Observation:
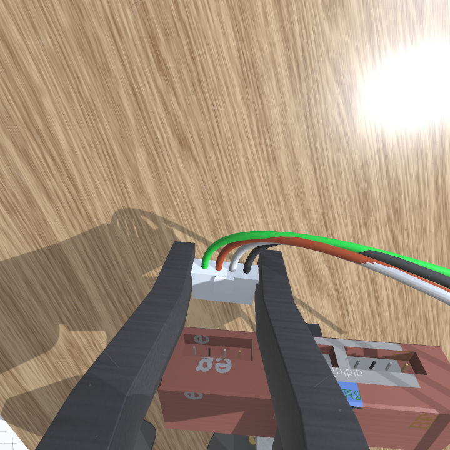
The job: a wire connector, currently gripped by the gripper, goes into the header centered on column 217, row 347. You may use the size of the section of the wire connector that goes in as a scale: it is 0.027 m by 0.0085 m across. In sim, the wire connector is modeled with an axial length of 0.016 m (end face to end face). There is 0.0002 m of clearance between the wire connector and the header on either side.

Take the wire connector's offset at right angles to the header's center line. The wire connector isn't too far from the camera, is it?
Yes, it is.
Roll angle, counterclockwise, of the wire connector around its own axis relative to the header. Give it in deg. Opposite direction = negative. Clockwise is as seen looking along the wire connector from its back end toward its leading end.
-1
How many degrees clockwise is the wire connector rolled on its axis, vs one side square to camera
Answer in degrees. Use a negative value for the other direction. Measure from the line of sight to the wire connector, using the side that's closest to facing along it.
1
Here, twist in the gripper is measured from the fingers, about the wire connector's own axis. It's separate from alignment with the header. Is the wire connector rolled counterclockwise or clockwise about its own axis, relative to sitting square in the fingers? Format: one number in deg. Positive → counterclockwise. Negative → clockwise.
-1
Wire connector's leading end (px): (223, 294)
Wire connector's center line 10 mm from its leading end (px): (224, 279)
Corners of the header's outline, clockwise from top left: (184, 333), (252, 339), (252, 361), (179, 355)
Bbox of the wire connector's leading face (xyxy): [192, 284, 252, 305]
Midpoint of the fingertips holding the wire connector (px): (225, 263)
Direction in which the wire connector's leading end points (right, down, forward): [-0.06, 0.82, 0.56]
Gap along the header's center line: 0.6 mm
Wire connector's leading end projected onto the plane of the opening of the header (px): (223, 295)
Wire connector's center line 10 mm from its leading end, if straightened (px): (223, 279)
